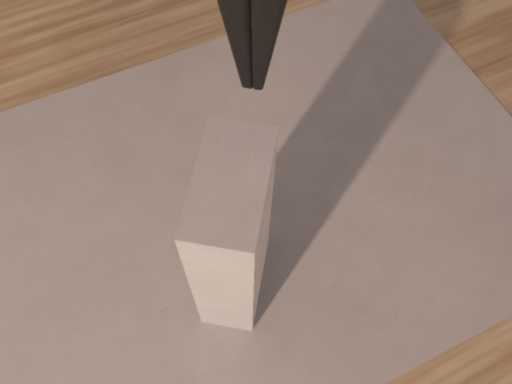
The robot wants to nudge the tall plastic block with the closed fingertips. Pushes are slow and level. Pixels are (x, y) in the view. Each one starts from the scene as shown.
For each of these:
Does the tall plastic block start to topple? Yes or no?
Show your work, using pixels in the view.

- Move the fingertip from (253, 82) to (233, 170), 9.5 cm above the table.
Center of mass: (233, 240)
The push is 9.5 cm up, and the edge of the base is 2.3 cm past the center of mass.
Tipping takes table friction over about 0.2, and most tables have more.
Answer: Yes

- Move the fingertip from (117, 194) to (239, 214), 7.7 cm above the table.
Center of mass: (233, 240)
The push is 7.7 cm up, and the edge of the base is 1.2 cm past the center of mass.
Tipping takes table friction over about 0.2, and most tables have more.
Answer: Yes
